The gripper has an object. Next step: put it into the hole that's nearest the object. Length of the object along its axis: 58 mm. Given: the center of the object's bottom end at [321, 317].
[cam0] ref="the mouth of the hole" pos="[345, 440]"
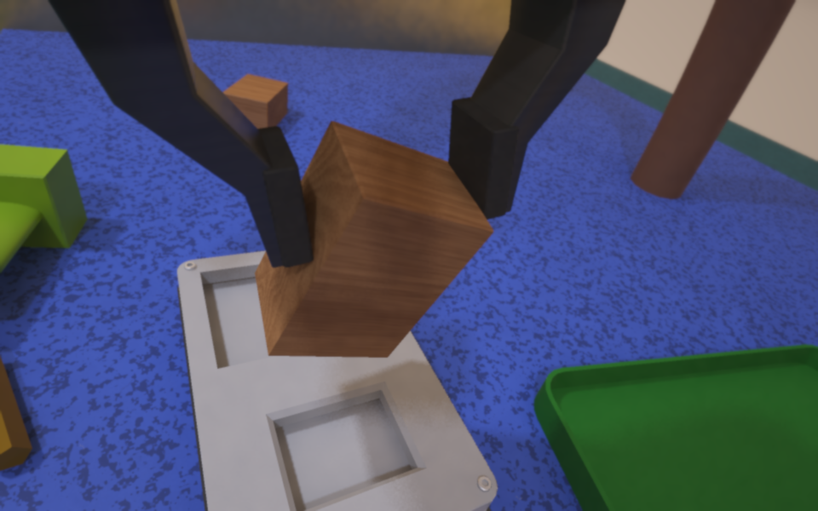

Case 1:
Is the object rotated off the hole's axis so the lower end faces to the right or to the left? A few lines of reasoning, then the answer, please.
Lower end at [321, 317]
50 mm back along its center line: [398, 200]
If it were straight, that would be at [335, 181]
The difference has a component of 65.8 px to the right
At about 3.87 px/mm, that's 65.8 / 3.87 = 17.0 mm
Its upper end leans asin(17.0 / 50) = 20° that way, so its lower end points to the left
Answer: left
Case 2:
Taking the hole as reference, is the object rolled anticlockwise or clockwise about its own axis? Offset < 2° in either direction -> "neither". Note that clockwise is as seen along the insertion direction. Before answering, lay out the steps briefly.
Across its lower end, its midline runs from [262, 312] to [372, 320]
Matched to the hole, that would run from [262, 315] to [371, 318]
So it's rolled about 3° clockwise
Answer: clockwise
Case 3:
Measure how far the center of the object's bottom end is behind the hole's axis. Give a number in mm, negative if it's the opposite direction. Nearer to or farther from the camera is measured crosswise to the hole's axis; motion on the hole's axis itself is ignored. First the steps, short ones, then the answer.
Lower end at [321, 317], hole at [345, 440]
Gap along the axis ≈ 40.3 mm
Pushed straight in, it lands at [313, 391]
Its miss has a component of 46.0 px away from the viewer
Scale that way ≈ 2.5 px/mm
Offset = 46.0 / 2.5 = 18.4 mm
Answer: 18.4
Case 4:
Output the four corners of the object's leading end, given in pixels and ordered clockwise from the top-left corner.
[256, 275], [360, 288], [384, 357], [269, 355]
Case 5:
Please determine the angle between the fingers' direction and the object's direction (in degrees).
31°
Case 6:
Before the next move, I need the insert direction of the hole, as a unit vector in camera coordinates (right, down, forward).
[-0.19, 0.77, 0.61]
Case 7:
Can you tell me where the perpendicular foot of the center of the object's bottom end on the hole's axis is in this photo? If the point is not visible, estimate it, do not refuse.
[358, 368]
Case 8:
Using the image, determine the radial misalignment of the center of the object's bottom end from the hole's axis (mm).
22.8 mm
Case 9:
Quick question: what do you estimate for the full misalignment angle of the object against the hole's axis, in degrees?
20°
